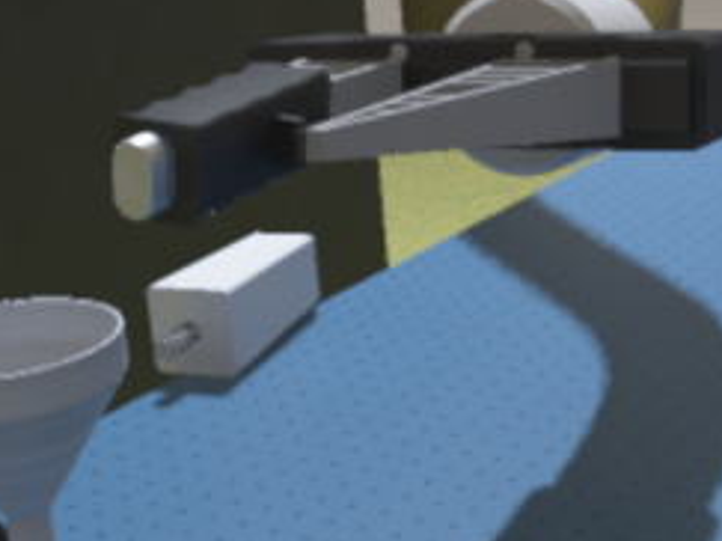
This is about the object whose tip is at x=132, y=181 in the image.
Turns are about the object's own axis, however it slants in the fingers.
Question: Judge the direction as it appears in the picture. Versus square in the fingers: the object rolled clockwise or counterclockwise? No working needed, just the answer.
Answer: clockwise
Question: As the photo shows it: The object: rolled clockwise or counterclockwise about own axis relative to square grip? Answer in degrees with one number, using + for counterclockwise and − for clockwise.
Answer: -7
